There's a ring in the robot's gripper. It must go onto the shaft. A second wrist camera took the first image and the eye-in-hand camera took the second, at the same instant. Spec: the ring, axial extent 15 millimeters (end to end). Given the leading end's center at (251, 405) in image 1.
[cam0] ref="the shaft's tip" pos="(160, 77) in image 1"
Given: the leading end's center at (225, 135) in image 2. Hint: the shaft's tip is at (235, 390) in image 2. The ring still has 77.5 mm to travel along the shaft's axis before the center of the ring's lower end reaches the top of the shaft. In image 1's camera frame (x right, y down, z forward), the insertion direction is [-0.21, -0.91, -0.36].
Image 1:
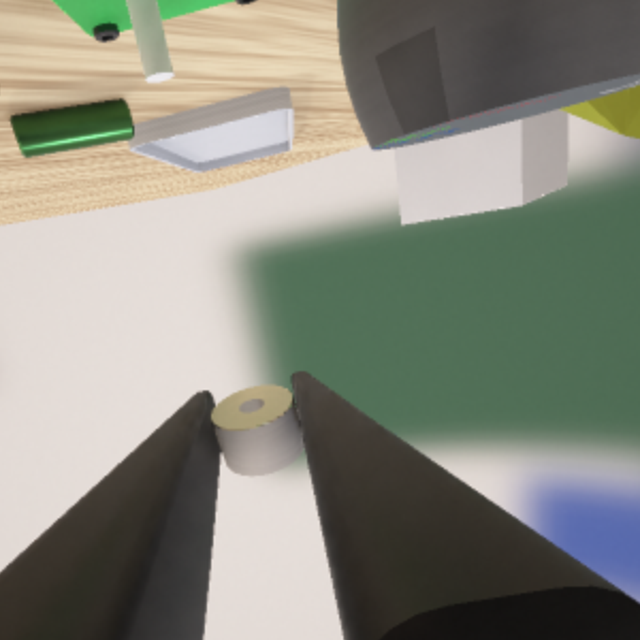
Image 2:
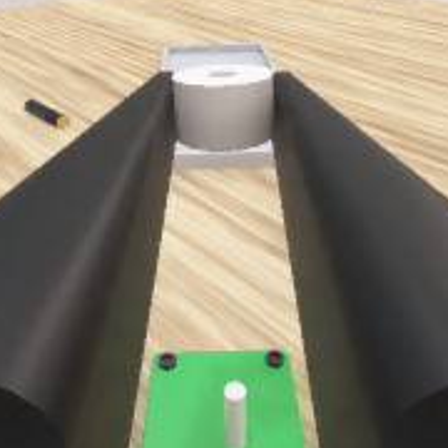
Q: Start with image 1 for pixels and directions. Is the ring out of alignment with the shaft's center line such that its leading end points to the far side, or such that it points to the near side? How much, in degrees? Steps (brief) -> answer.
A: Leading end at (251, 405)
10 mm back along its center line: (260, 435)
If it were straight, that would be at (258, 438)
The difference has a component of 1.8 px to the far side
At about 1.49 px/mm, that's 1.8 / 1.49 = 1.2 mm
Its back end leans asin(1.2 / 10) = 7° that way, so its leading end points to the near side
=> near side, 7°
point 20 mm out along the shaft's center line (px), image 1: (184, 180)
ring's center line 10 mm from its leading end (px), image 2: (223, 95)
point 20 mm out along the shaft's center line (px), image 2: (235, 335)
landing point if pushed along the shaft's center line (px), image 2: (224, 380)
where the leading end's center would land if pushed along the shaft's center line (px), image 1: (175, 78)
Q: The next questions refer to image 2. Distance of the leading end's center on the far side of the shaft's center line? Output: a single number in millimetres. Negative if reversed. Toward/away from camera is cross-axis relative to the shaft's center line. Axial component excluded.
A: +3.6
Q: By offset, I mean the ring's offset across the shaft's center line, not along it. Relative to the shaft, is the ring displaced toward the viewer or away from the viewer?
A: Away from the viewer
